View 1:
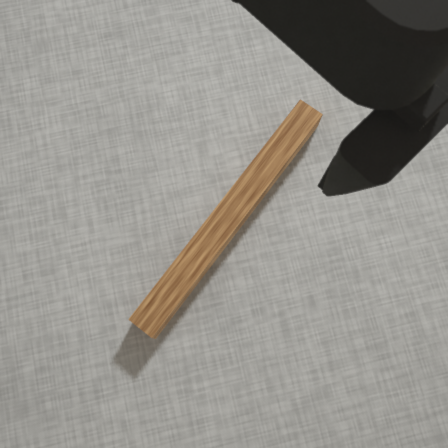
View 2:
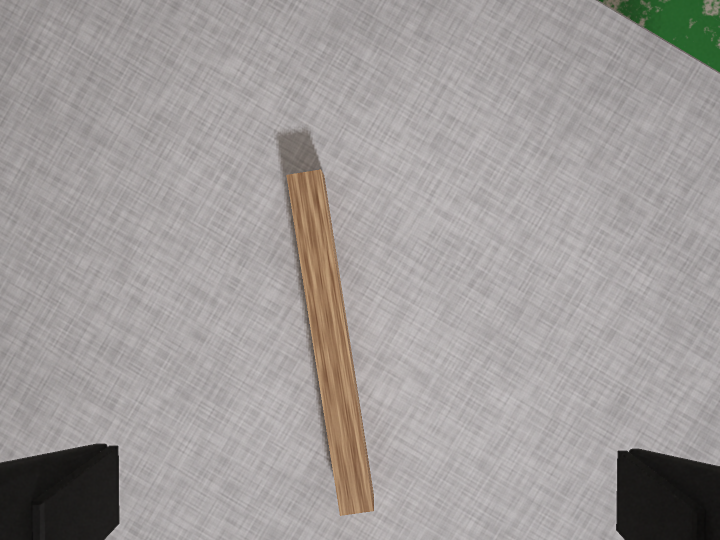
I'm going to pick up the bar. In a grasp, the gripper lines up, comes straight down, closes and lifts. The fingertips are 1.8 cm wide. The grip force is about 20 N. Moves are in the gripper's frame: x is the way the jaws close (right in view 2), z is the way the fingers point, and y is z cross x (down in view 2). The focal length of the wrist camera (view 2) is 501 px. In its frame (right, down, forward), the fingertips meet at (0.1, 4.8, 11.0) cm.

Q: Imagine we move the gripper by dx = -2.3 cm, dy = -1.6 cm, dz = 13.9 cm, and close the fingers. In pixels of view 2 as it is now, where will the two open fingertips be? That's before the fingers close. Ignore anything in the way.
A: (212, 326) and (431, 327)

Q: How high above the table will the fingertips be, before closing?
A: 0.4 cm

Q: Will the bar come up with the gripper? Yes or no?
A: Yes

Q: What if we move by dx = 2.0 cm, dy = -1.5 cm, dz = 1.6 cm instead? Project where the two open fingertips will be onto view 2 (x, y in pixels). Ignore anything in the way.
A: (231, 397) and (669, 401)

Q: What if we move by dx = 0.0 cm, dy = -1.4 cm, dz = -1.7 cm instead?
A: (74, 449) and (662, 455)

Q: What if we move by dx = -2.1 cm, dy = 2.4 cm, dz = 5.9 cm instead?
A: (145, 475) and (465, 479)

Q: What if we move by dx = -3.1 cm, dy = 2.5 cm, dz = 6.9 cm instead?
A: (129, 467) and (431, 470)

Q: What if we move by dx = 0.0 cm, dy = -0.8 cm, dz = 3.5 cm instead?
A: (180, 401) and (555, 404)

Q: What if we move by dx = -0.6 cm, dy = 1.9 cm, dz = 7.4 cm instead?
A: (203, 444) and (499, 447)
